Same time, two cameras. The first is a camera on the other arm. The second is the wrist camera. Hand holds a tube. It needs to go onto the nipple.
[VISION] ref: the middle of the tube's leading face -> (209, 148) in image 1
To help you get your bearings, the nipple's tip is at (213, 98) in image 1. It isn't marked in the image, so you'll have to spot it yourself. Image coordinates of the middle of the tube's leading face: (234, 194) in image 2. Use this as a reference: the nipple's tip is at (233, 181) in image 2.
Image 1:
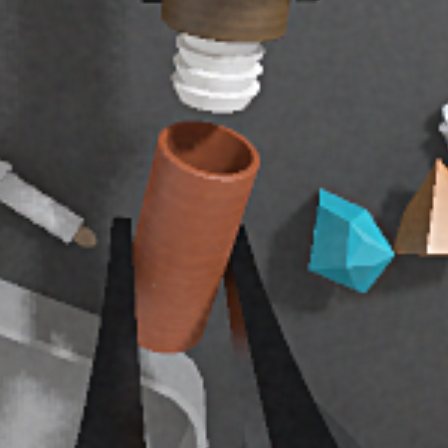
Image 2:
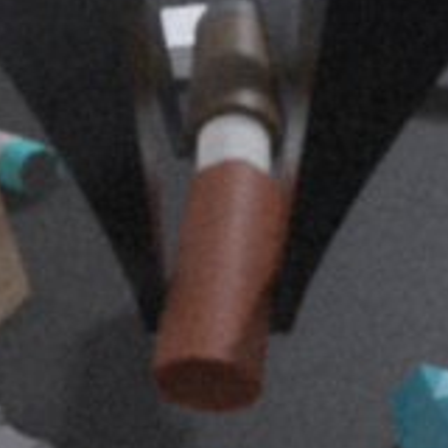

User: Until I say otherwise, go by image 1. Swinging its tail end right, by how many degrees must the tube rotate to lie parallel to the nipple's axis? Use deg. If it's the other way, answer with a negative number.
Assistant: 7

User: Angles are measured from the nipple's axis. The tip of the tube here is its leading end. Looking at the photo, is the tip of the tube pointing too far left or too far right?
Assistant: It's pointing too far right.

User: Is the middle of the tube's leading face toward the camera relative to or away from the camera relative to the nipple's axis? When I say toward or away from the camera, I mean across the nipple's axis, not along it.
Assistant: toward

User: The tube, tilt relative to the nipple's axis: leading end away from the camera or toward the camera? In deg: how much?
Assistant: toward, 7°

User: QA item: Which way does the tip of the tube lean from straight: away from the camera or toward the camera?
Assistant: The tip leans 7° toward the camera.
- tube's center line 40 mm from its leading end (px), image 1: (167, 296)
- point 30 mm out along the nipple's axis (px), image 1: (196, 231)
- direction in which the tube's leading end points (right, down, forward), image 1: [0.25, -0.84, -0.47]
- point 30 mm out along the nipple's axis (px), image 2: (234, 271)
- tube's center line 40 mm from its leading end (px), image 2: (211, 348)
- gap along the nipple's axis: 9.1 mm
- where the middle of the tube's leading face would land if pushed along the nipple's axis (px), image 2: (234, 169)
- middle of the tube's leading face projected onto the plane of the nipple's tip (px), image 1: (215, 104)
